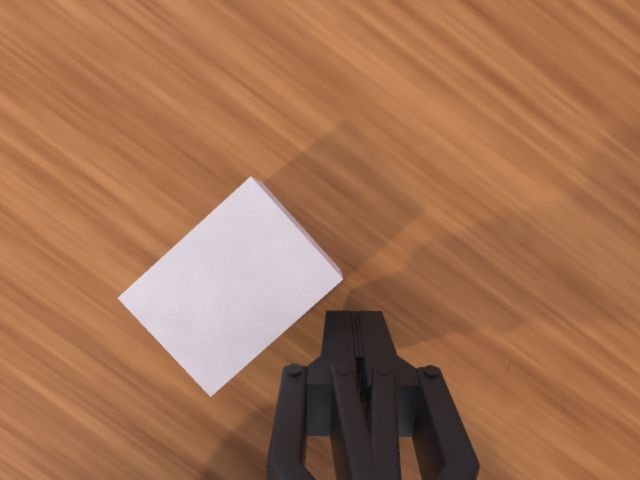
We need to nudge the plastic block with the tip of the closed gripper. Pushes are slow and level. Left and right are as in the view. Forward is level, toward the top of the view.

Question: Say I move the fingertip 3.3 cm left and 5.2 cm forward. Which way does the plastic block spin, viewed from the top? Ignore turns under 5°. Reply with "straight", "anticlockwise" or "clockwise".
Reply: anticlockwise

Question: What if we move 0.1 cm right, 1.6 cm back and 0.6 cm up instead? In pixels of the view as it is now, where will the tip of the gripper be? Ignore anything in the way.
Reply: [356, 377]

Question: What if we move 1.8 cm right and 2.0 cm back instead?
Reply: [397, 382]
